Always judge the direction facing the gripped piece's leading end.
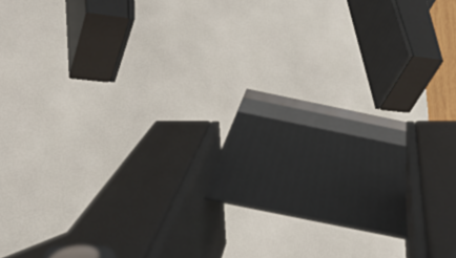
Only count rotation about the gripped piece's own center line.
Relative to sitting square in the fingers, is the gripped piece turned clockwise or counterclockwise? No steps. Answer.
counterclockwise
